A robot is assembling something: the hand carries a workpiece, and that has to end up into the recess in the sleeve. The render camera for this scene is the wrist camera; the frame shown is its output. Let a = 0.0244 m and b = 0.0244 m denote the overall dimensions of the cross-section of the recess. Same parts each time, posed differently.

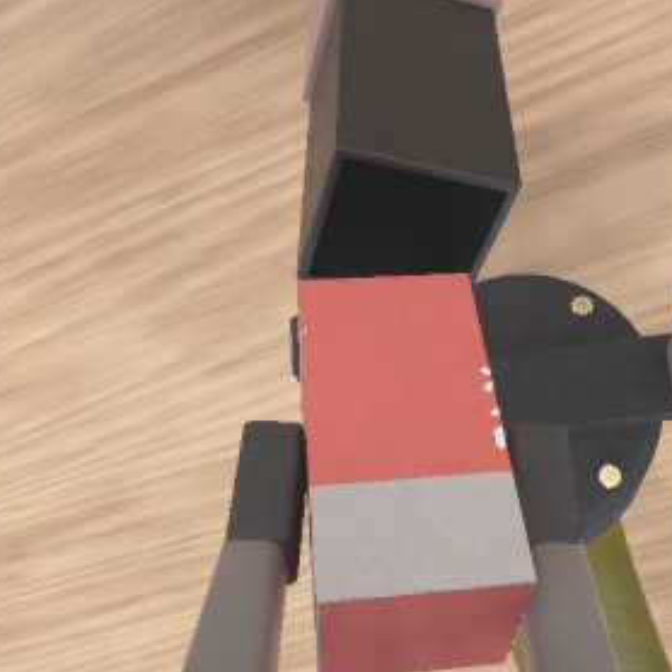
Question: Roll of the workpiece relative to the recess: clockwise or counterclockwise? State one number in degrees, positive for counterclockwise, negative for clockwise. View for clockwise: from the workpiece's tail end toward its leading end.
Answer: 13
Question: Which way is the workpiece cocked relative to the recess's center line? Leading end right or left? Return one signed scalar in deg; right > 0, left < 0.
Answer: -6
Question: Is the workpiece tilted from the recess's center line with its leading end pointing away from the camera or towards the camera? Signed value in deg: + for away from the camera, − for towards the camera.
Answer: -2
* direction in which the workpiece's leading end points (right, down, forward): [-0.14, -0.74, 0.65]

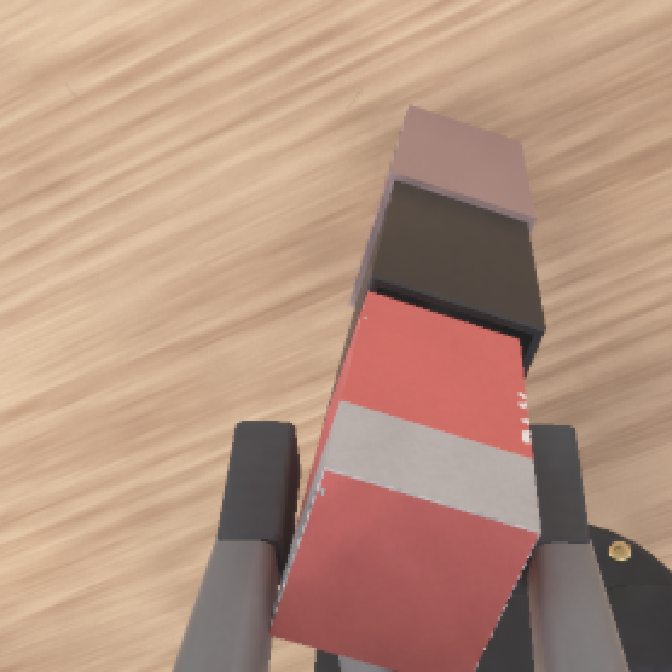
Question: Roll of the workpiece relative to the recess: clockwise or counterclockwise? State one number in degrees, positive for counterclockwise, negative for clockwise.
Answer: -1
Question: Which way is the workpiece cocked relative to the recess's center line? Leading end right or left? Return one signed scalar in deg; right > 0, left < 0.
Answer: 0
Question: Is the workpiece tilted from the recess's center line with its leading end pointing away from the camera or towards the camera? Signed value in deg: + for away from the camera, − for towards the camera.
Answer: 0
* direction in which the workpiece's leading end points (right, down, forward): [0.04, -0.40, 0.92]

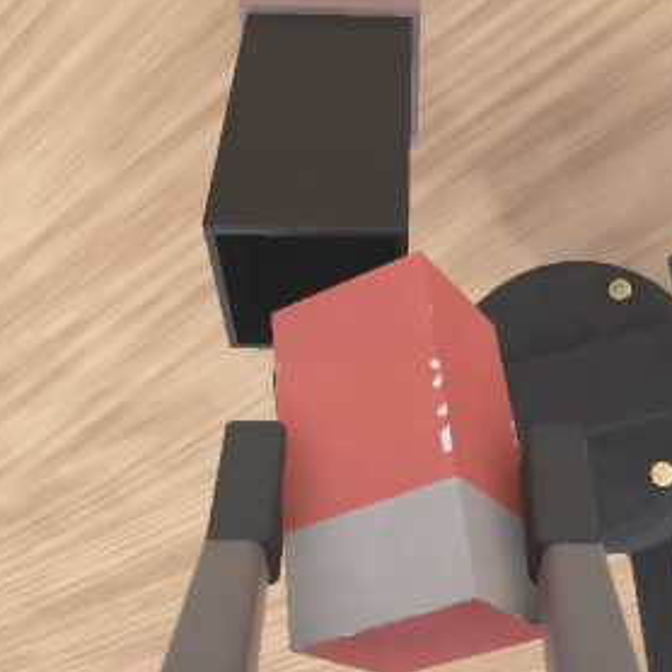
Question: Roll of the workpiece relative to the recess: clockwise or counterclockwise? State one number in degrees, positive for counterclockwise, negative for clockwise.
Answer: 30
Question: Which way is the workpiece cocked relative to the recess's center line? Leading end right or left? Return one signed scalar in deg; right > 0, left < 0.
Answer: -8
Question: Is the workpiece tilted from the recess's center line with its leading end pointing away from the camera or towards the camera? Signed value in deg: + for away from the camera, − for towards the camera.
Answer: -5
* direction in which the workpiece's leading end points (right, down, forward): [-0.14, -0.82, 0.55]

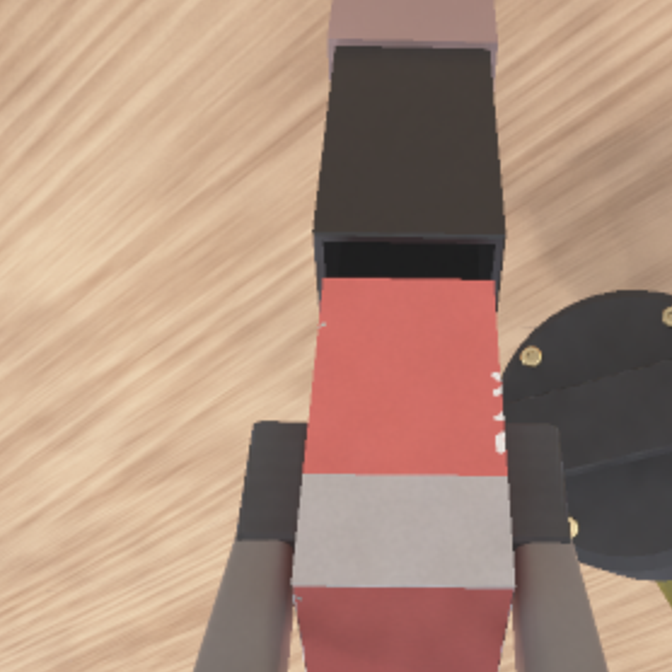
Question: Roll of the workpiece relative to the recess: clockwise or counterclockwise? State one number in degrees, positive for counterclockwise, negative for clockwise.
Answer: 0
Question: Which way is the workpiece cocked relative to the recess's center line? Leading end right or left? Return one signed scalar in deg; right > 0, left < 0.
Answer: 0
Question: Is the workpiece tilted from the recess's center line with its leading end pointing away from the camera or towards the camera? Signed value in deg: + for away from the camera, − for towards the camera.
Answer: 0
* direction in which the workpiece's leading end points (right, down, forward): [-0.01, -0.72, 0.69]

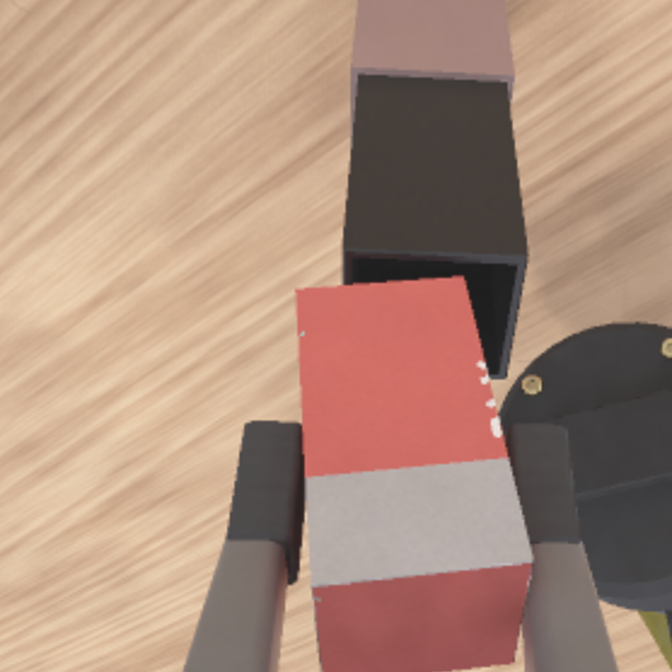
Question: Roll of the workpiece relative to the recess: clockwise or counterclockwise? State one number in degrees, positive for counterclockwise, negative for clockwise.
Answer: 2
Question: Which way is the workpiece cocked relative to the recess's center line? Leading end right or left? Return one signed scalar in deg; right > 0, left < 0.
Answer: -8
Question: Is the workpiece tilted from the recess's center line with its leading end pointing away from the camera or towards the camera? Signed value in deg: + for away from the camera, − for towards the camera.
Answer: 0
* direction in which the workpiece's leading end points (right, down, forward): [-0.14, -0.68, 0.72]

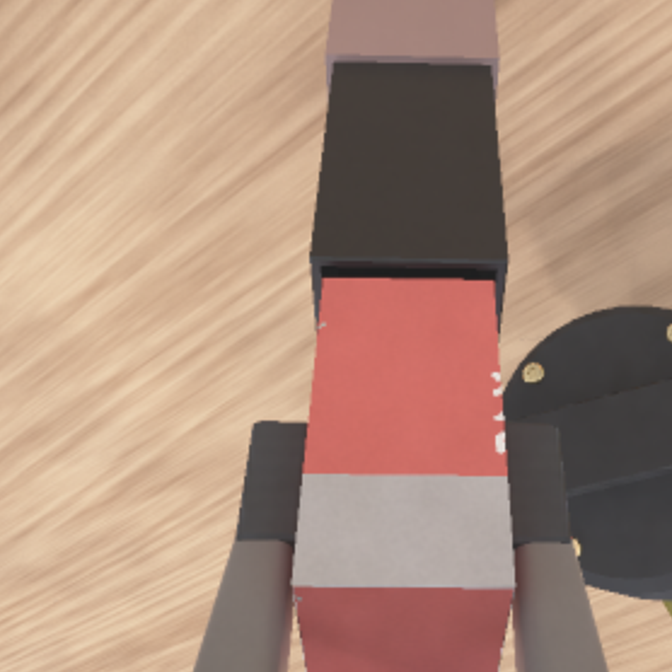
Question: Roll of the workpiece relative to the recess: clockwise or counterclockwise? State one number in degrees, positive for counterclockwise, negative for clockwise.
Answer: 0
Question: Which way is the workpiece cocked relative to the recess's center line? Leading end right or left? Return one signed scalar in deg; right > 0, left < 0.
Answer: 0
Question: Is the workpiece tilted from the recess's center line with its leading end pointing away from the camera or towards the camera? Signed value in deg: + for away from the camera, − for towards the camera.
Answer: 0
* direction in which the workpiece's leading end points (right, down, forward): [-0.01, -0.72, 0.69]

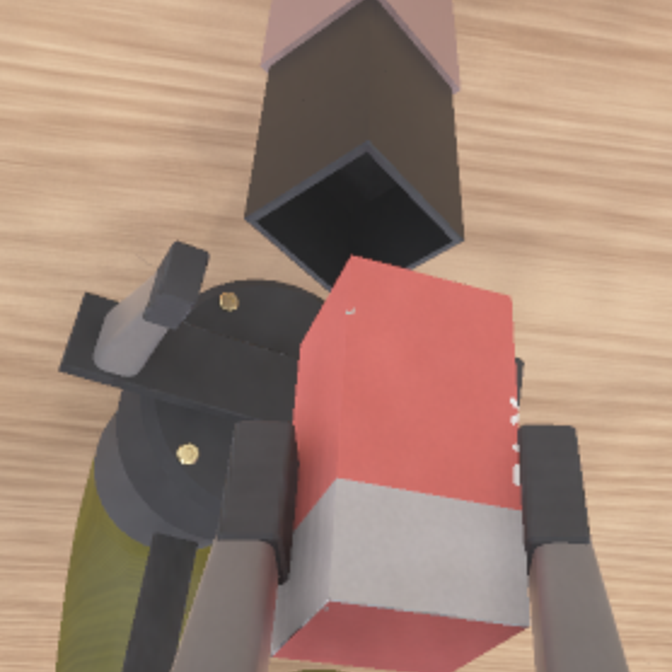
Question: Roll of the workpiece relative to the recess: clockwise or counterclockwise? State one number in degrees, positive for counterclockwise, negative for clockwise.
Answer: 31
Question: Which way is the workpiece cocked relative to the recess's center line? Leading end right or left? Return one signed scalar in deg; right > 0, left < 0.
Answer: 1
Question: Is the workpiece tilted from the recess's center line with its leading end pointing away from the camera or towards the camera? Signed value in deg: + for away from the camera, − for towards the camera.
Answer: -9
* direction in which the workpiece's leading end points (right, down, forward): [0.00, -0.81, 0.59]

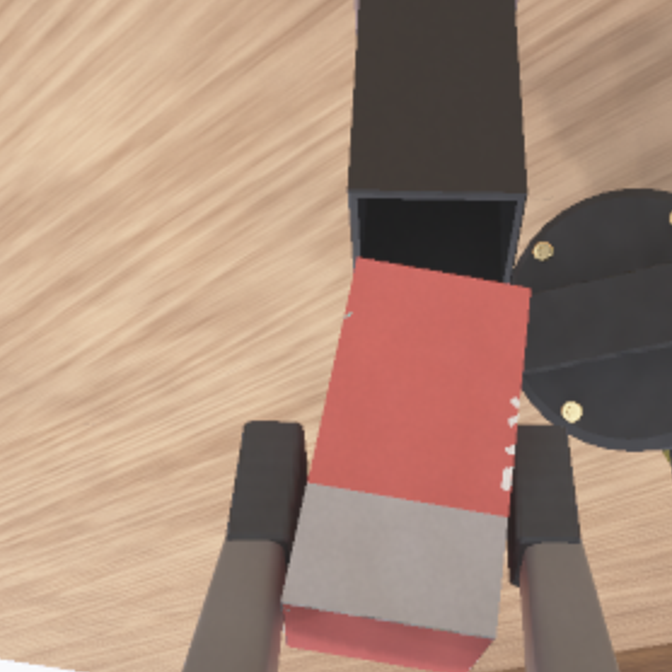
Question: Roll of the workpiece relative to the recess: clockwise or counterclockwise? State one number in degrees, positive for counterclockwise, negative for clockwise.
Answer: -5
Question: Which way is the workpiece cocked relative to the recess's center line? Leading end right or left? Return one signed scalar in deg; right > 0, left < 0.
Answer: 8
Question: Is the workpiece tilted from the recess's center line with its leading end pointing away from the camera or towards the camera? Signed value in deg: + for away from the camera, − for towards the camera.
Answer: 0
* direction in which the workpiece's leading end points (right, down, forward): [0.14, -0.84, 0.53]
